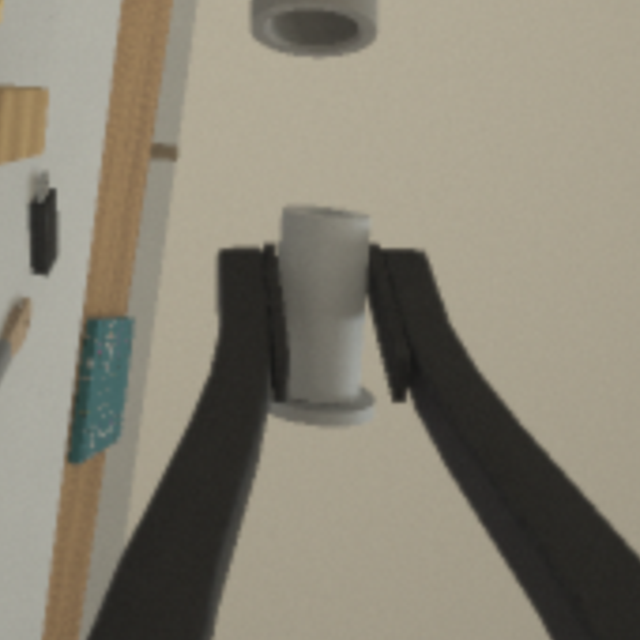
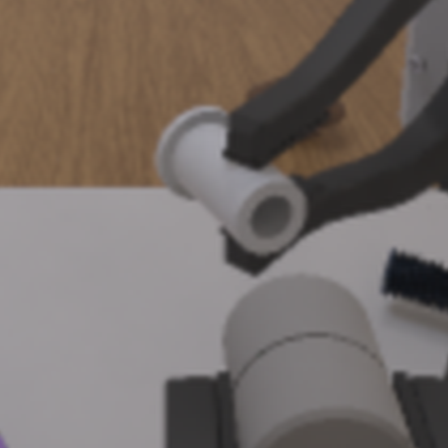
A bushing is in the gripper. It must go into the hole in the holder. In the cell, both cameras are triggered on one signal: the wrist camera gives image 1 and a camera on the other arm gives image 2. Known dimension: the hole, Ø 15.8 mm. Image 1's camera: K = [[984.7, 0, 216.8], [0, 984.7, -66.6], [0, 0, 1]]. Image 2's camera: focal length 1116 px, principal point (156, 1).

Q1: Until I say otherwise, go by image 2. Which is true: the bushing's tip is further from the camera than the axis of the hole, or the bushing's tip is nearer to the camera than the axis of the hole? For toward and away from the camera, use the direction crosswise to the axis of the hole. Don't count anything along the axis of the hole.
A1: nearer
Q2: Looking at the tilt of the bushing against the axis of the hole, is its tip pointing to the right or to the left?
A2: right
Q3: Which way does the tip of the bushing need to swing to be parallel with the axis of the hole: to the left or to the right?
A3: left
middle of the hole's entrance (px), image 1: (312, 31)
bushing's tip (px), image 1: (326, 212)
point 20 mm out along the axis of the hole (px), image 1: (309, 141)
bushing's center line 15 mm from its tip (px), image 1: (319, 310)
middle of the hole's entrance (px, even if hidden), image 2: (296, 338)
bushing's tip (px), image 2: (271, 217)
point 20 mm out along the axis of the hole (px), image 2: (279, 267)
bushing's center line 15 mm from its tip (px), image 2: (232, 181)
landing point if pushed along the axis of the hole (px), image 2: (297, 321)
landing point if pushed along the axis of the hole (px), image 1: (330, 33)
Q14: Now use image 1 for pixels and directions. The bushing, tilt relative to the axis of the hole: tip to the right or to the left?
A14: right
